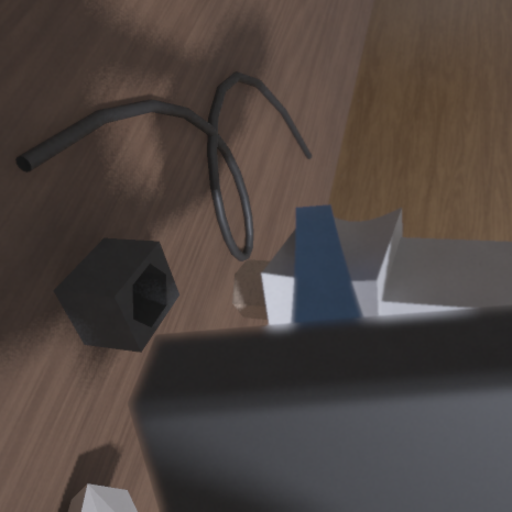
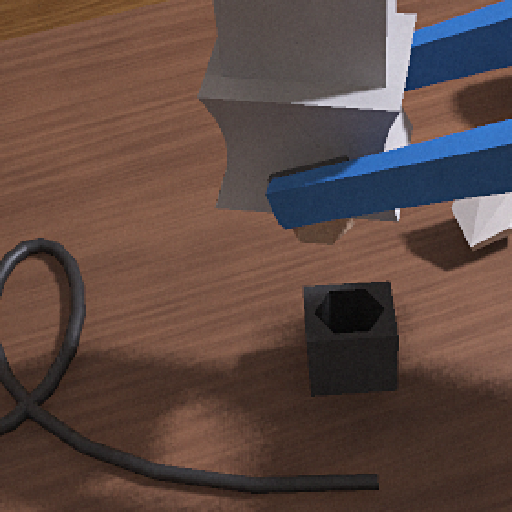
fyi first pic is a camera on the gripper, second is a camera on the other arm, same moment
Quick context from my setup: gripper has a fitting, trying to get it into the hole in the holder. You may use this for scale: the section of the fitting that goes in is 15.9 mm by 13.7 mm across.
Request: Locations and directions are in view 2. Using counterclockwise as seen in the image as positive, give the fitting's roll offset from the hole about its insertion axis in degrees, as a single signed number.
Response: -11
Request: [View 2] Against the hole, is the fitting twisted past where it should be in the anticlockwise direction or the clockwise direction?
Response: clockwise
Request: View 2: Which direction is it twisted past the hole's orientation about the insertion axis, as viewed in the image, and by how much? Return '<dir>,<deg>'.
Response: clockwise,11
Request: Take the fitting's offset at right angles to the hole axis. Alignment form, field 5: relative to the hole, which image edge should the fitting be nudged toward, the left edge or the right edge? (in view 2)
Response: Right edge
